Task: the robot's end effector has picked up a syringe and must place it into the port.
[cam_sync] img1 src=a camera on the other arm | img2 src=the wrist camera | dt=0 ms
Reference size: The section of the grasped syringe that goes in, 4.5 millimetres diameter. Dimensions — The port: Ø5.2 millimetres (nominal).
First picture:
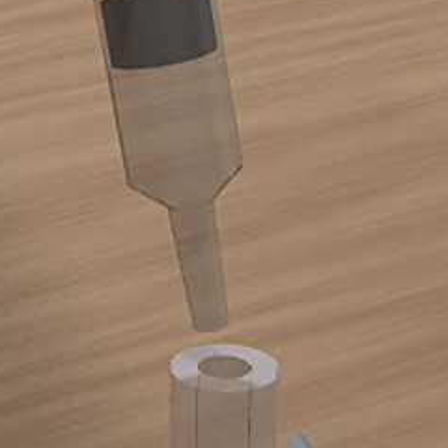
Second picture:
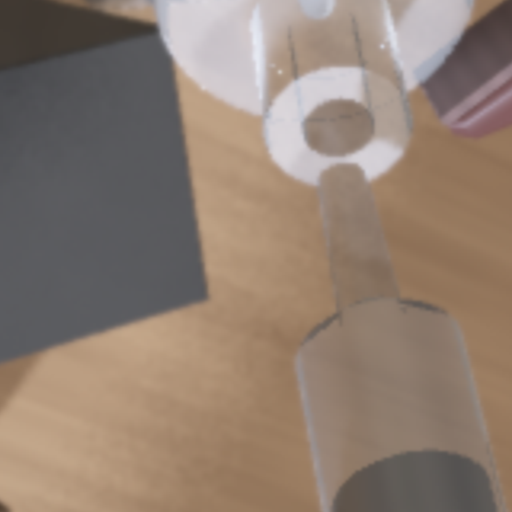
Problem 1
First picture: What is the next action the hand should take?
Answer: Tilt the syringe's back end 10.6° to the right, pivoting on its tip. Move the syringe 1.4 mm to the right and 0.9 mm toward the viewer. Then guide it straight in.
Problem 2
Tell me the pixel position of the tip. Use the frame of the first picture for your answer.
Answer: [211, 325]
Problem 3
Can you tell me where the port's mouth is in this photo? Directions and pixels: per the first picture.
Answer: [224, 366]
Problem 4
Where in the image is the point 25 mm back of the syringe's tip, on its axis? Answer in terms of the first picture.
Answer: [168, 77]
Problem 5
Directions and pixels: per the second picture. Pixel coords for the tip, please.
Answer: [342, 179]
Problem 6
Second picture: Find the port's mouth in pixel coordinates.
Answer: [338, 128]
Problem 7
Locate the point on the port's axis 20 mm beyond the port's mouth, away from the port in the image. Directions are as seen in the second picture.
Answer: [368, 311]
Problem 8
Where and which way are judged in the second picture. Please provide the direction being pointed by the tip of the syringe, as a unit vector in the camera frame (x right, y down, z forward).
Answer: [-0.13, -0.68, 0.73]
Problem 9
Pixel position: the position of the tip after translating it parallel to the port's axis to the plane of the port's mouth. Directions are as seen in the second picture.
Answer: [336, 146]
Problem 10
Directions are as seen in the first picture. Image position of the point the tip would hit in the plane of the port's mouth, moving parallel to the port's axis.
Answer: [210, 362]
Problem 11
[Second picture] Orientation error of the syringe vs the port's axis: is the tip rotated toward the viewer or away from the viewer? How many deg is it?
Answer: toward, 10.5°
